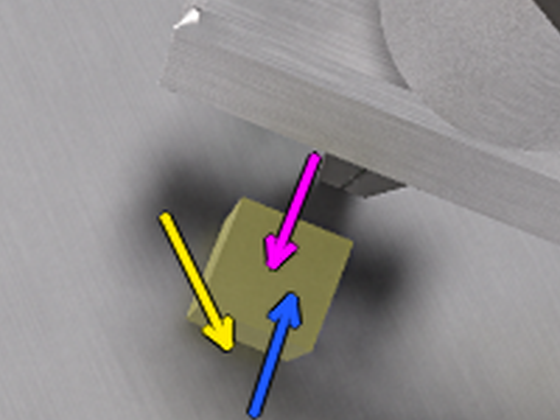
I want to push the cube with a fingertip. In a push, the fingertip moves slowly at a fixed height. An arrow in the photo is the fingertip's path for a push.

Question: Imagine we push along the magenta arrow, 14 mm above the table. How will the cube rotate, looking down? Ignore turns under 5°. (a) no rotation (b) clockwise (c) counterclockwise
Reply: a
